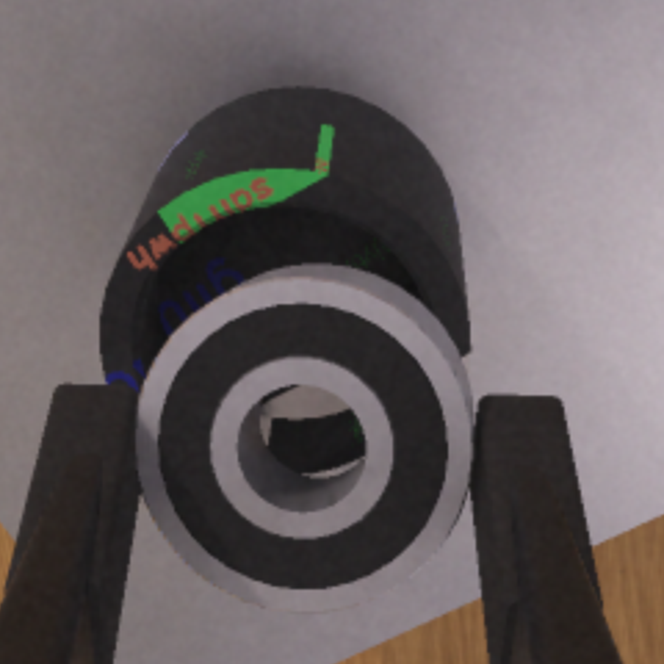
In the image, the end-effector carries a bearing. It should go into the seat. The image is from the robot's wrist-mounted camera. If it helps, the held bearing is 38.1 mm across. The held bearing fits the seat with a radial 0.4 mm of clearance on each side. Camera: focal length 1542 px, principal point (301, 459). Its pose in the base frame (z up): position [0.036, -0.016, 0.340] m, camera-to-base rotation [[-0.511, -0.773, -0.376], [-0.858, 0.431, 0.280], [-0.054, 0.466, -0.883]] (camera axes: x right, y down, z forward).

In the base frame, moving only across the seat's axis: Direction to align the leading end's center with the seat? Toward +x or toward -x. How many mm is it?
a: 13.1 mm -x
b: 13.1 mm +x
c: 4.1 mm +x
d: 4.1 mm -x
c

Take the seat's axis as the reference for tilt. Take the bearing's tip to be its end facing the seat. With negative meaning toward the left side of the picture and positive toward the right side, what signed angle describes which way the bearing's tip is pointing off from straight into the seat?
+5°

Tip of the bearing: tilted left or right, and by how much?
Right by 5°

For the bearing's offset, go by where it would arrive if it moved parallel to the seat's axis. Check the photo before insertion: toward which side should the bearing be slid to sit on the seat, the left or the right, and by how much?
The left, 5.5 mm

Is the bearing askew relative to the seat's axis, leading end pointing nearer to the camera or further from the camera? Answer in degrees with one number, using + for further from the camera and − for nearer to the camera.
+16

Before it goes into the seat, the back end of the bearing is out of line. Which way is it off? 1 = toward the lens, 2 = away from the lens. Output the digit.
1

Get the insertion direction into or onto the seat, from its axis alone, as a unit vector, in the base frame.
[0.00, 0.00, -1.00]

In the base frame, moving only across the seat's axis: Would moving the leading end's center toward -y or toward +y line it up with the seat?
+y

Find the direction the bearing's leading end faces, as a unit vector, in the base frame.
[-0.27, 0.09, -0.96]
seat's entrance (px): (284, 349)
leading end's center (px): (318, 419)
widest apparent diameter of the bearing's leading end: 310 px
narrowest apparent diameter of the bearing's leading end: 301 px
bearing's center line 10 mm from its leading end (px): (309, 434)
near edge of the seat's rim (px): (301, 209)
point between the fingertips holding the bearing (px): (307, 437)
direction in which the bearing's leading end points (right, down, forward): [0.11, -0.20, 0.97]
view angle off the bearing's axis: 12°
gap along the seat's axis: 17.5 mm
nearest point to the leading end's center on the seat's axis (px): (274, 407)
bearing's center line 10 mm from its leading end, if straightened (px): (314, 457)
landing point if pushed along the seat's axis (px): (324, 361)
